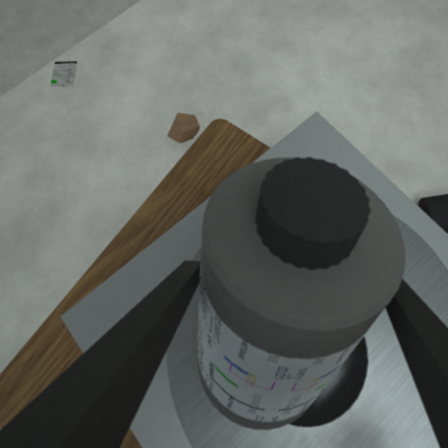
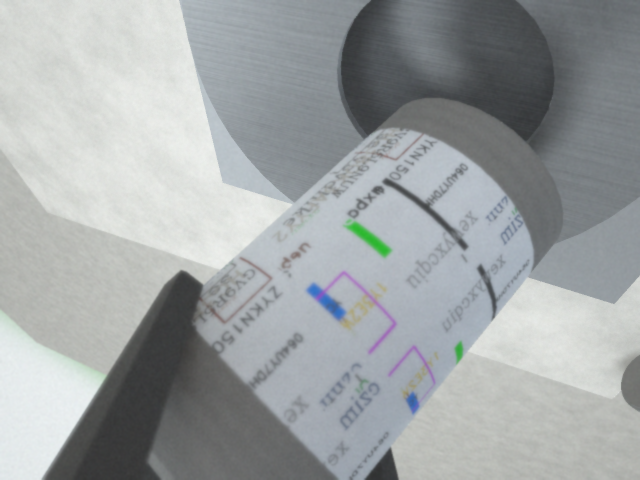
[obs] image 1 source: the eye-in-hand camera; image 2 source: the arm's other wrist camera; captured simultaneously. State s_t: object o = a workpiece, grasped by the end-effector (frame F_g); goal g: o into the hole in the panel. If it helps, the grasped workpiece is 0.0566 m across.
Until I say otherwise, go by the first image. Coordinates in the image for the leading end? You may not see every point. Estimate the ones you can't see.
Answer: [260, 357]
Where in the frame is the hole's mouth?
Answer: [304, 352]
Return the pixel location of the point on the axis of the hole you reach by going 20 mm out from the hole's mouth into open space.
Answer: [308, 354]
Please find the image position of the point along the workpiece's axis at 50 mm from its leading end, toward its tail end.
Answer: [277, 306]
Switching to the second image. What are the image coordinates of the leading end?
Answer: [467, 181]
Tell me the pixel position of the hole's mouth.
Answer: [435, 91]
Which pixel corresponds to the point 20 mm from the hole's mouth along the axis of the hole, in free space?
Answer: [416, 128]
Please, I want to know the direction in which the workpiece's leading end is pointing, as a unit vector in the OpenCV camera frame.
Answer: [0.69, -0.66, 0.29]
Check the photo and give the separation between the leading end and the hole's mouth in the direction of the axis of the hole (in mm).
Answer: 19.6 mm
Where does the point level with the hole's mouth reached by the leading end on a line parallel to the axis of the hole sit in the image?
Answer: [480, 141]
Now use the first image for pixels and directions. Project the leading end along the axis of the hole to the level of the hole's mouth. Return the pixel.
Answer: [261, 354]
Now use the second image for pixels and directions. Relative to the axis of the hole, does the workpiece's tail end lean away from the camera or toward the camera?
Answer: Away
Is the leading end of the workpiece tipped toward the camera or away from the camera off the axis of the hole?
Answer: Toward
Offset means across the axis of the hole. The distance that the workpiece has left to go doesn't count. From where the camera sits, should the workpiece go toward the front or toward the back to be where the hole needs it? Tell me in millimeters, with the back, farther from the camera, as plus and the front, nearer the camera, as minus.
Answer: -11.2 mm
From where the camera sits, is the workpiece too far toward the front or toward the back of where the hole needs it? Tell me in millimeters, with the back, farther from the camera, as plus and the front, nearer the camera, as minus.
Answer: +11.2 mm
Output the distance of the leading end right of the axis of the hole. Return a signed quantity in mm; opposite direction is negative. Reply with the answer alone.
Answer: 18.4
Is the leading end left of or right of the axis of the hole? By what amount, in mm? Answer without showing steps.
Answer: Right, 18.4 mm
